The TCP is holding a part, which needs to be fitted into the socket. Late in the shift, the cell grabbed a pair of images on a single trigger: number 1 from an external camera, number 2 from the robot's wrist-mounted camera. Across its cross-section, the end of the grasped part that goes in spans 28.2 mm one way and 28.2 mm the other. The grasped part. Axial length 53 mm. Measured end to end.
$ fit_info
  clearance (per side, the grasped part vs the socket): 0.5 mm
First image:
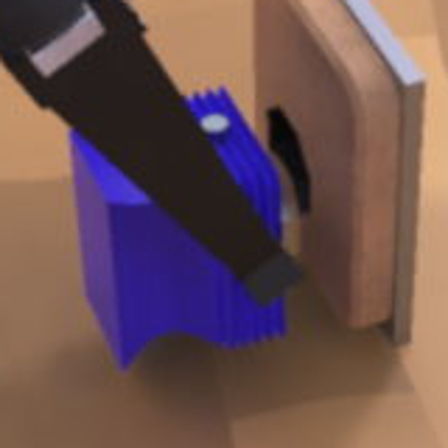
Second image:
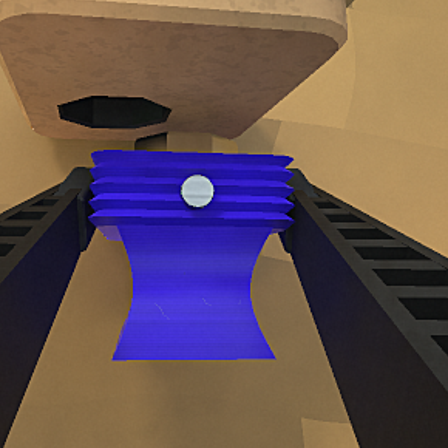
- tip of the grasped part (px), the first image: (283, 203)
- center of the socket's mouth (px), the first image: (288, 161)
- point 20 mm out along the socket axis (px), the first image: (221, 180)
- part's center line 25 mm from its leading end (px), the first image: (196, 226)
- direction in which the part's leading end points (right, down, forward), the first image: [0.93, -0.25, 0.27]
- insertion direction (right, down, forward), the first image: [0.92, -0.28, 0.28]
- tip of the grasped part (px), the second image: (184, 145)
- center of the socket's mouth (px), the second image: (114, 114)
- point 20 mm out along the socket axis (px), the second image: (115, 183)
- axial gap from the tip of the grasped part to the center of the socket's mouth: 10 mm
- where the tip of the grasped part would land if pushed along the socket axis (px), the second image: (184, 112)
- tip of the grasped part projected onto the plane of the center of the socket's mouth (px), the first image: (316, 194)
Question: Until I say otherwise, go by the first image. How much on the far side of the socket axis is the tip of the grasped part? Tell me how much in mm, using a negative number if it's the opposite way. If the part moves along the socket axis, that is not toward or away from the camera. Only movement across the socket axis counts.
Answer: -16
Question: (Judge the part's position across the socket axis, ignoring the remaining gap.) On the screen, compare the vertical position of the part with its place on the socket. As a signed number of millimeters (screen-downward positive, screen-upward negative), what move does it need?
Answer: -11 mm
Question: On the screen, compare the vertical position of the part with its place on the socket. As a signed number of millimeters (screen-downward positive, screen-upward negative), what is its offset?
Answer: +11 mm
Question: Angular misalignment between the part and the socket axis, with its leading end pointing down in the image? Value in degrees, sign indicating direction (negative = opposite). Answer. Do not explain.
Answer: 2
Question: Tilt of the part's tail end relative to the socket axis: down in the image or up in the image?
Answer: up
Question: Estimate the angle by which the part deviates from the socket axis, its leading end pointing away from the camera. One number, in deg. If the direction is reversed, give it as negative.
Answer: -1
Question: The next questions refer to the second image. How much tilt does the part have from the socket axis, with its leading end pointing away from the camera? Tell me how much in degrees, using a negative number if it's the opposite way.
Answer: 1
